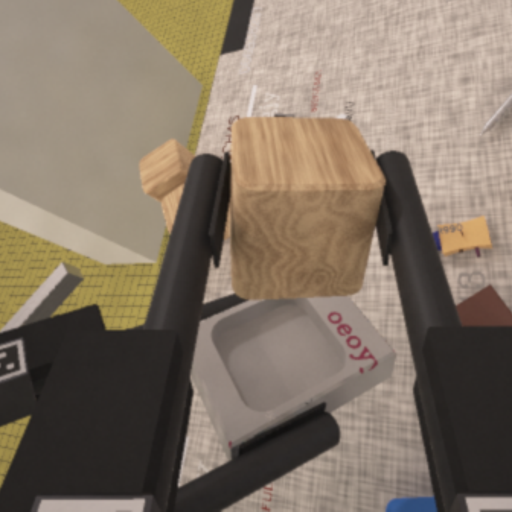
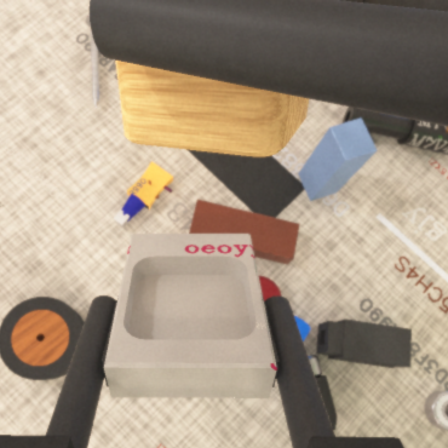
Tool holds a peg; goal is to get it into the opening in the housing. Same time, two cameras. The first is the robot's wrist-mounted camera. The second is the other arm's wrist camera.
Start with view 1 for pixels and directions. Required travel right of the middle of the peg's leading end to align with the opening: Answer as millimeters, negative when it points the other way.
-4.6
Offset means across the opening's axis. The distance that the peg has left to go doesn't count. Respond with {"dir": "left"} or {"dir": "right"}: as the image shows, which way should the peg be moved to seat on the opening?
{"dir": "left"}
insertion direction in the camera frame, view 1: [-0.02, 0.83, 0.56]
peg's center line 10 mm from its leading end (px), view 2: (221, 86)
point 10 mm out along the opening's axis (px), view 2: (189, 271)
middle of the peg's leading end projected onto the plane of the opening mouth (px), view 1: (288, 358)
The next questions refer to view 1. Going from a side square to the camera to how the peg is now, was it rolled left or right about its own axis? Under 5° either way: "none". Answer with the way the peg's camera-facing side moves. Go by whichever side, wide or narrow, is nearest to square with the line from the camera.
right
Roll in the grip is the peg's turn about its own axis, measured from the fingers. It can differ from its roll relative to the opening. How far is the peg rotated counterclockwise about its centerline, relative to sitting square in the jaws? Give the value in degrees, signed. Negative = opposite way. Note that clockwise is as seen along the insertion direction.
8
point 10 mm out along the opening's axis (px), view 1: (277, 328)
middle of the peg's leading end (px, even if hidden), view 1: (291, 254)
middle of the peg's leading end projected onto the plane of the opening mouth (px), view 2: (211, 291)
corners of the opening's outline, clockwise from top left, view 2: (135, 256), (245, 256), (259, 340), (120, 339)
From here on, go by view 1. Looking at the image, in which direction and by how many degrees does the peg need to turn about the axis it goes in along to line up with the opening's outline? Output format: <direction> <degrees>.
counterclockwise 23
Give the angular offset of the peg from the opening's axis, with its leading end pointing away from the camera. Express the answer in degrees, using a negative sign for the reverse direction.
-4
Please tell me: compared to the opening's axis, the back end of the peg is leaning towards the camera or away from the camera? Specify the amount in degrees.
away, 4°
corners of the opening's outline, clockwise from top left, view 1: (204, 326), (297, 285), (355, 363), (252, 420)
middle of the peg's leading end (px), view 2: (220, 129)
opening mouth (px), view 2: (189, 293)
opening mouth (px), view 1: (277, 344)
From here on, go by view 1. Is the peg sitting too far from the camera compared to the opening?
No
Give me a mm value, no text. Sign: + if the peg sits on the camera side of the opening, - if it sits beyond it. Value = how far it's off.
6.5
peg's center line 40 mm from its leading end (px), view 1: (303, 147)
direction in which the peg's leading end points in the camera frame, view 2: [0.02, 0.79, 0.61]
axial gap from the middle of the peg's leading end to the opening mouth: 57.7 mm
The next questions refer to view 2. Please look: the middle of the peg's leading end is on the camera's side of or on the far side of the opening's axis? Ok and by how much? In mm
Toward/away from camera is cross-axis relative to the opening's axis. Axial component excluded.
far side, 1.0 mm
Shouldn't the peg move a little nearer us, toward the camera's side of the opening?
Yes
